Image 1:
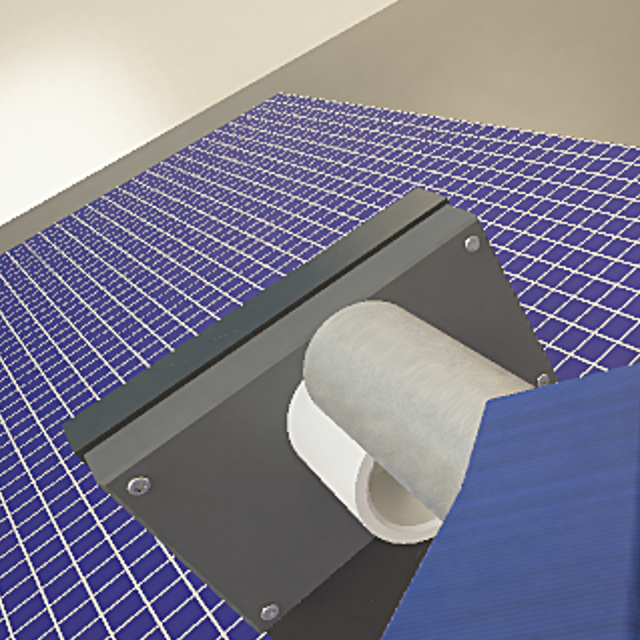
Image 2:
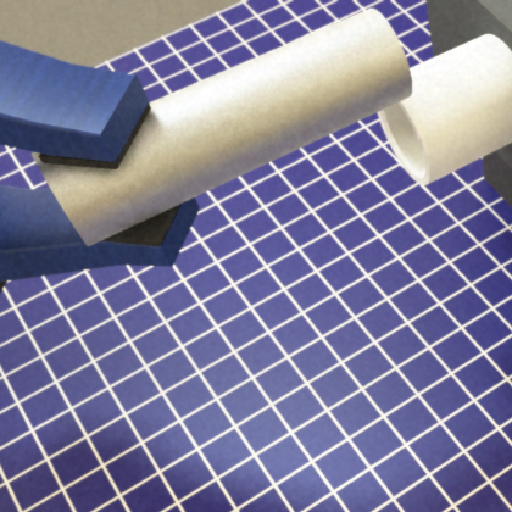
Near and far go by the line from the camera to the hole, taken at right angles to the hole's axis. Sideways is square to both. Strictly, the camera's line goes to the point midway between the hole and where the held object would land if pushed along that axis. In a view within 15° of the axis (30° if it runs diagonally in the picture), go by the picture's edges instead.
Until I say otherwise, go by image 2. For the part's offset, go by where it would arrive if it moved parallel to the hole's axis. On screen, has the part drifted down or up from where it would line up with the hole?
Up

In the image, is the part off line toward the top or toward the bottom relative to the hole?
Toward the top

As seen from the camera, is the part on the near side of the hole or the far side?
near

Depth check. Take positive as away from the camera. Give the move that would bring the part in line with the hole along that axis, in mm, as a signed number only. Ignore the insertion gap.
+23.9

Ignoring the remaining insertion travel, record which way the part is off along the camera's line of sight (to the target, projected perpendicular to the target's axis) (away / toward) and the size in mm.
Toward, 23.9 mm
